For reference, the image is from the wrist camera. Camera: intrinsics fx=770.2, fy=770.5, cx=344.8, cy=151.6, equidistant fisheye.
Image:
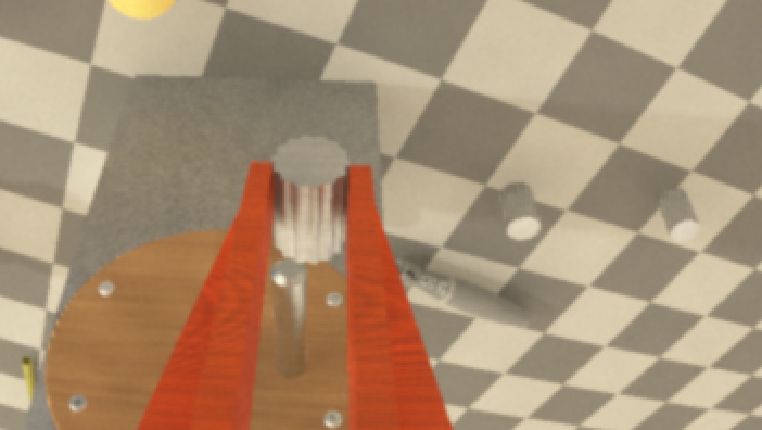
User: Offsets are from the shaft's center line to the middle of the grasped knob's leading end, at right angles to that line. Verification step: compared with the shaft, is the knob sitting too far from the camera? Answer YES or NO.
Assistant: NO

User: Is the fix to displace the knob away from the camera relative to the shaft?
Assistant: Yes

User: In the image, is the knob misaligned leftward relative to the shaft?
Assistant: No
